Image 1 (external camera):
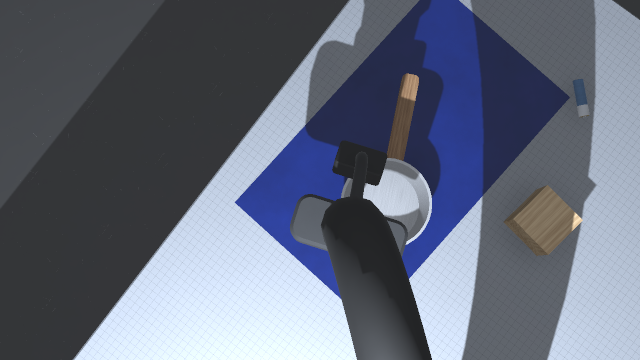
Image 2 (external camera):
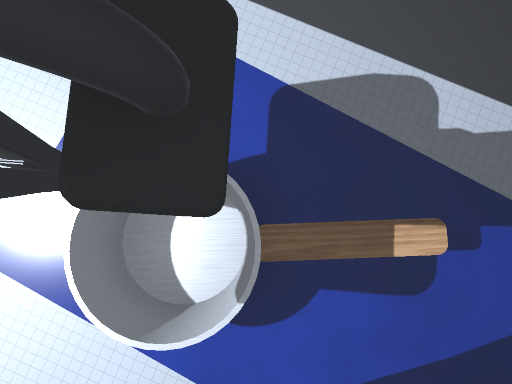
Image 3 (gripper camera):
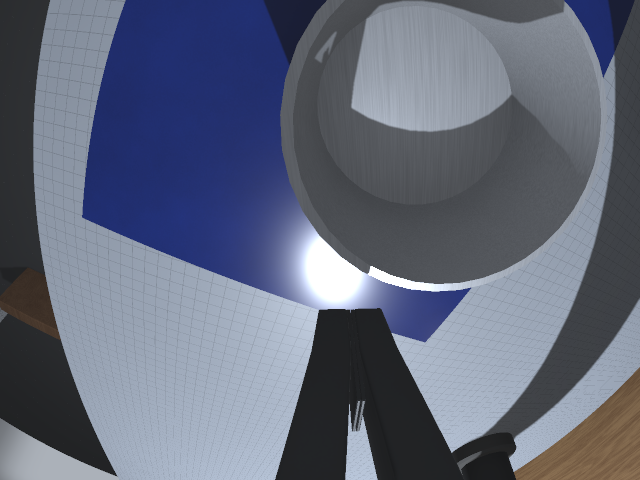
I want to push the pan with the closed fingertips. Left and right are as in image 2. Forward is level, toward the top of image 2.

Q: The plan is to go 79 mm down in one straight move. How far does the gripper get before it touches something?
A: About 19 mm
